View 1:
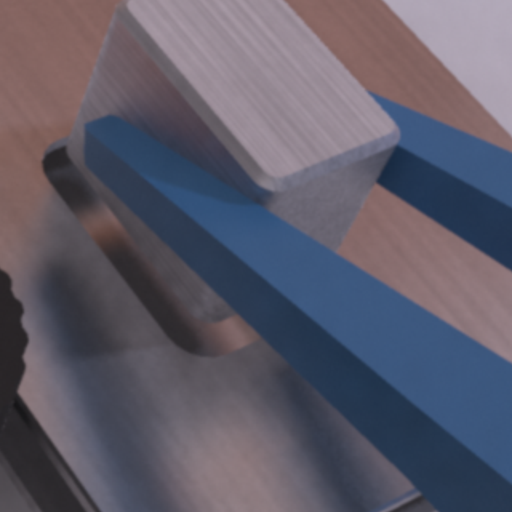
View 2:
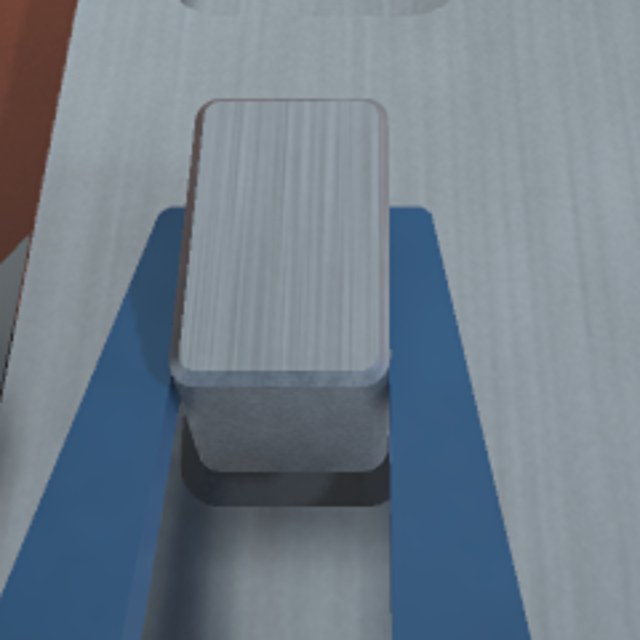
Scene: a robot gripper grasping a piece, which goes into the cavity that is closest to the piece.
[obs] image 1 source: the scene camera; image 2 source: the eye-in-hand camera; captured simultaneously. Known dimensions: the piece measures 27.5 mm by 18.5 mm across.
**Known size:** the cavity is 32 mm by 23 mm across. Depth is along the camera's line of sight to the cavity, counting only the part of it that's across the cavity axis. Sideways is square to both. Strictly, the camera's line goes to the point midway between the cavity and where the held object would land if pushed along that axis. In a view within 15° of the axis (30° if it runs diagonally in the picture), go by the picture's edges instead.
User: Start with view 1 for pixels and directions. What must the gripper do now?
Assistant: It's lined up and straight, so guide it straight in.
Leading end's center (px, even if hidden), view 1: (192, 211)
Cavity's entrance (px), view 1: (189, 222)
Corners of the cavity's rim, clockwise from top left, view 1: (26, 151), (186, 91), (357, 295), (192, 369)
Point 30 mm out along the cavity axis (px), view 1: (271, 39)
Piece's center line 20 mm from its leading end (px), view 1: (246, 92)
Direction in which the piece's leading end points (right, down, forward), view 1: [-0.14, 0.64, 0.75]
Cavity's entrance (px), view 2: (300, 341)
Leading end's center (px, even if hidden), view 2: (298, 333)
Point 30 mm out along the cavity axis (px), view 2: (284, 207)
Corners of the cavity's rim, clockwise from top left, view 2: (204, 200), (408, 200), (413, 507), (174, 507)
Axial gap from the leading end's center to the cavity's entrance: 2 mm
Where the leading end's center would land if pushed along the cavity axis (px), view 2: (299, 340)
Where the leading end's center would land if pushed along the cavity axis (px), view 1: (187, 222)
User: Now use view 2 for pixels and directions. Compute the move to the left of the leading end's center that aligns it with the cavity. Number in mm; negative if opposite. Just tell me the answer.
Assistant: 0
